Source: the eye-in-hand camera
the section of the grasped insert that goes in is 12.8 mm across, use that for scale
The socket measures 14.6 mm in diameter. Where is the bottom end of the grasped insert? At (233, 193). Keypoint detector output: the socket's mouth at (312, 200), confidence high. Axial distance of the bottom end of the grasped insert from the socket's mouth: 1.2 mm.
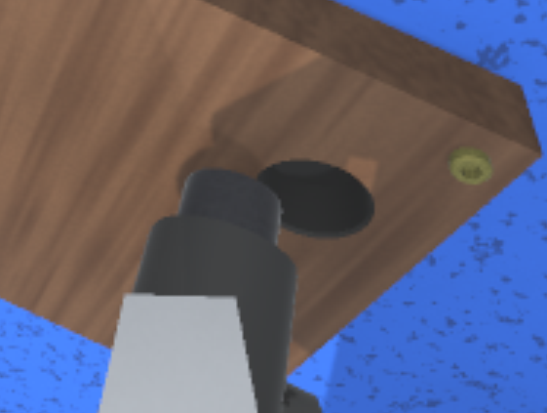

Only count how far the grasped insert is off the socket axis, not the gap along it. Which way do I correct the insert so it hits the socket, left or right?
right

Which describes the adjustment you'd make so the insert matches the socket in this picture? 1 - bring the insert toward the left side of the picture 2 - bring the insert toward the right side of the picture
2

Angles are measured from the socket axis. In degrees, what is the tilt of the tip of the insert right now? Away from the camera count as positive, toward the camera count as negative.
-9°

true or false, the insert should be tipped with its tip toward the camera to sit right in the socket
false

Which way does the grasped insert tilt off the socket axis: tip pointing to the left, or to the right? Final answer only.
right

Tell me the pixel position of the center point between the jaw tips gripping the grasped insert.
(178, 377)

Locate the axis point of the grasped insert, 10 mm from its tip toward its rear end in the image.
(216, 279)

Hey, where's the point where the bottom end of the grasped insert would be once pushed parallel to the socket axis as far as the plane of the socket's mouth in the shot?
(234, 185)

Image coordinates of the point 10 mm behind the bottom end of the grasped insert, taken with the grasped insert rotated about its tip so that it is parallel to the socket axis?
(221, 274)
